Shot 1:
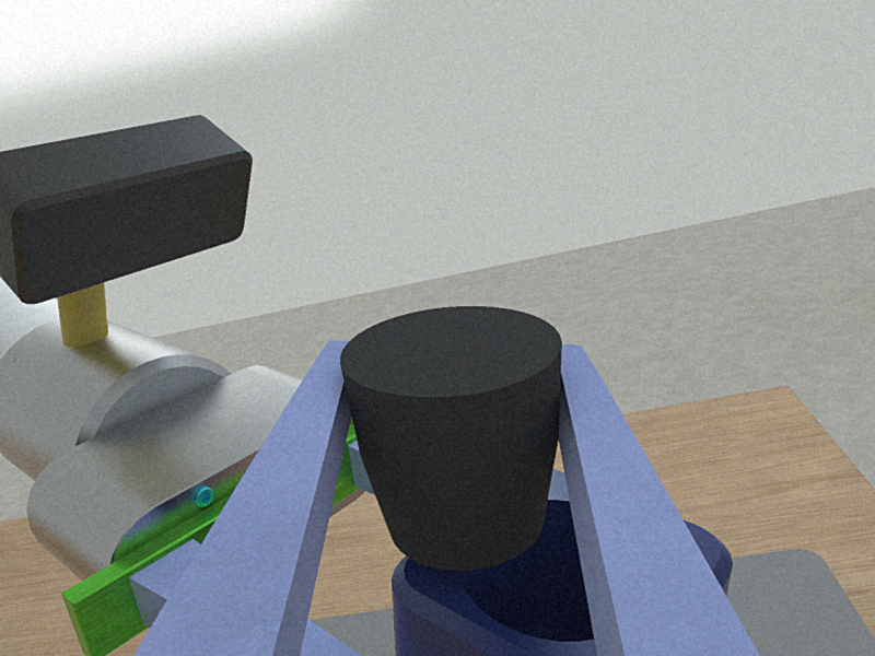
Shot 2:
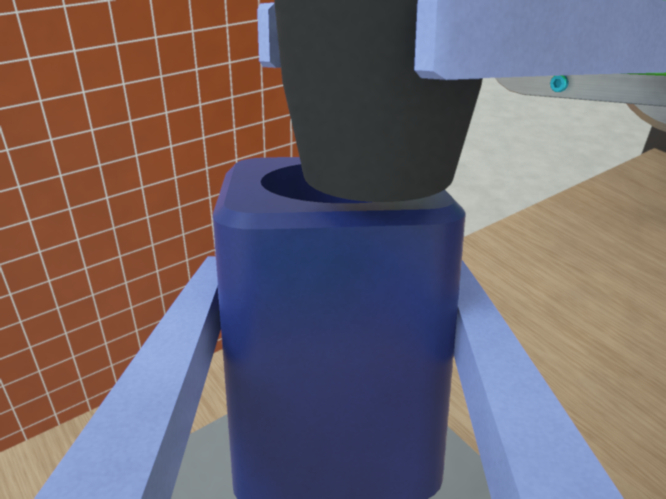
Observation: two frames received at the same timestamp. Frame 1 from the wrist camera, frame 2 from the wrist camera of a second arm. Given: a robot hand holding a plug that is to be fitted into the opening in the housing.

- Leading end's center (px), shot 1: (466, 519)
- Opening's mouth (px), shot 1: (556, 562)
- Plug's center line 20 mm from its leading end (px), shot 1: (457, 420)
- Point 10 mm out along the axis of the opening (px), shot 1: (559, 517)
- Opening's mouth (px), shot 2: (342, 179)
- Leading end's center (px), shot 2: (378, 173)
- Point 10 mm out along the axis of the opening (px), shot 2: (343, 132)
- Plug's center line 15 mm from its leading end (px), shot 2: (380, 91)
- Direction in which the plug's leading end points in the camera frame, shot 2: [0.00, 0.89, 0.46]
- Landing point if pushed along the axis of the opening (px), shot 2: (377, 200)
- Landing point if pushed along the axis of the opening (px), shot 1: (466, 542)

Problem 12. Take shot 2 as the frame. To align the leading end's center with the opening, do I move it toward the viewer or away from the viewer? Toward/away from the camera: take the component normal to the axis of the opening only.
Away

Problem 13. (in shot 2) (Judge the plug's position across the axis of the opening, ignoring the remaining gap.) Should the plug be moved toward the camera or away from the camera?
away from the camera

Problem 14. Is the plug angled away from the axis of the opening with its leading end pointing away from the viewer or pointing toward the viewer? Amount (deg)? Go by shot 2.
Away, 6°

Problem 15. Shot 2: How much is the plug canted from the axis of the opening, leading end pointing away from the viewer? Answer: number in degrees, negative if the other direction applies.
6

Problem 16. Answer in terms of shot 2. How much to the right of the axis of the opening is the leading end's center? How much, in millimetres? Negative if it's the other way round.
6.9
